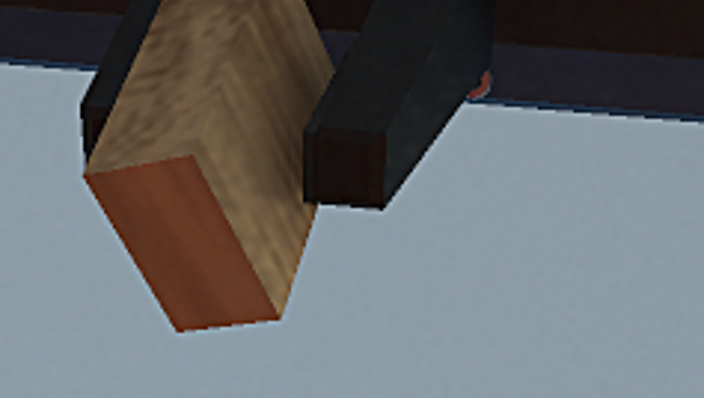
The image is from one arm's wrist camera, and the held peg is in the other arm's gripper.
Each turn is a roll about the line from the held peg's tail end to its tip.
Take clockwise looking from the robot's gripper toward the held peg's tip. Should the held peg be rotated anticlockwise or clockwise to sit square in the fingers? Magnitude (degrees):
19° anticlockwise
